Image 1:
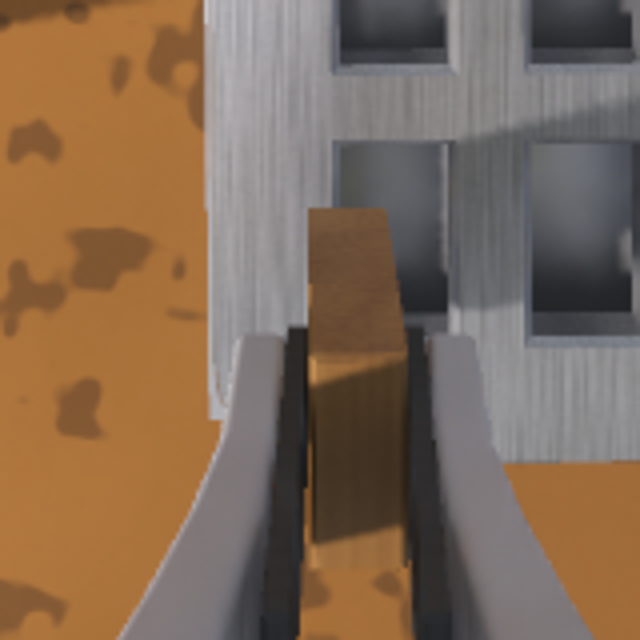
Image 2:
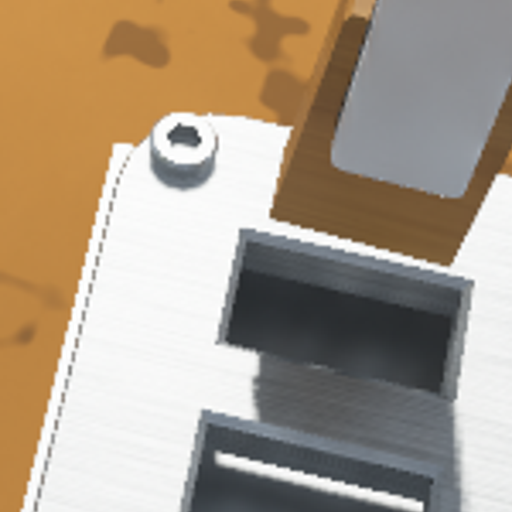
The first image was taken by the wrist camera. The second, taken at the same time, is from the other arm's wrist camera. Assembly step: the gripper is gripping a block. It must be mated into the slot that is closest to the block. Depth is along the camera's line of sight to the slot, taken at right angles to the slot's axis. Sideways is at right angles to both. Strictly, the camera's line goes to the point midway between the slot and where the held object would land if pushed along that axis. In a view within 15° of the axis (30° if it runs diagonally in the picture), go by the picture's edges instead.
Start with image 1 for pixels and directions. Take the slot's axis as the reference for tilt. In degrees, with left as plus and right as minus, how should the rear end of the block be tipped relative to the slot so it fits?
+2°
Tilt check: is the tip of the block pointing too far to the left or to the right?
left
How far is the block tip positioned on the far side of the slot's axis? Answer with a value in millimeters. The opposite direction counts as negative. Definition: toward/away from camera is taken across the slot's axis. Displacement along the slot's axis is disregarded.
0.4
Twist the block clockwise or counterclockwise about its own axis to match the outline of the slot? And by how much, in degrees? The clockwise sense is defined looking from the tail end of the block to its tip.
0 deg
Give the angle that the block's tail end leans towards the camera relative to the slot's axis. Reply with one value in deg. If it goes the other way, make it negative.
4
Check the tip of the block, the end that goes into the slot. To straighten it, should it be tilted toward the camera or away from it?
Toward the camera
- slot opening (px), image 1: (395, 244)
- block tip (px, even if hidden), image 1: (346, 292)
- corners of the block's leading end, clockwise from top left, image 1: (312, 212), (380, 211), (380, 372), (312, 373)
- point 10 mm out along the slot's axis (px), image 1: (398, 288)
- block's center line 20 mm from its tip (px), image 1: (353, 383)
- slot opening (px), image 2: (345, 311)
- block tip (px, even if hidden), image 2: (364, 210)
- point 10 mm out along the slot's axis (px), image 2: (361, 256)
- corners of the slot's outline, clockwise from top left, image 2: (247, 235), (464, 285), (448, 391), (225, 338)
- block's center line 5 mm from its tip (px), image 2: (376, 183)
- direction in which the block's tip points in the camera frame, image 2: [-0.03, 0.57, 0.82]
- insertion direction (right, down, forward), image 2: [0.02, 0.61, 0.79]
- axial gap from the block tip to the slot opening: 9.7 mm
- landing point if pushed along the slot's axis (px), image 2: (349, 265)
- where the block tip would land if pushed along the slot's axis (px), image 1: (347, 249)
